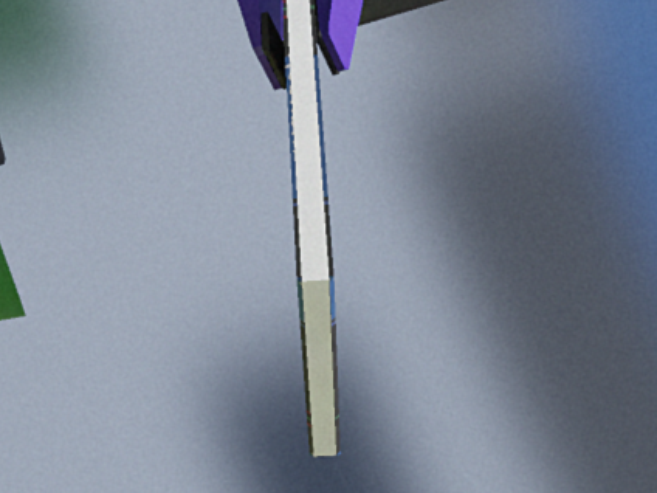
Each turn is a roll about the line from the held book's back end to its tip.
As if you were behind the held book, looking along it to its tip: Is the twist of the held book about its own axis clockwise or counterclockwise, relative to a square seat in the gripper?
counterclockwise
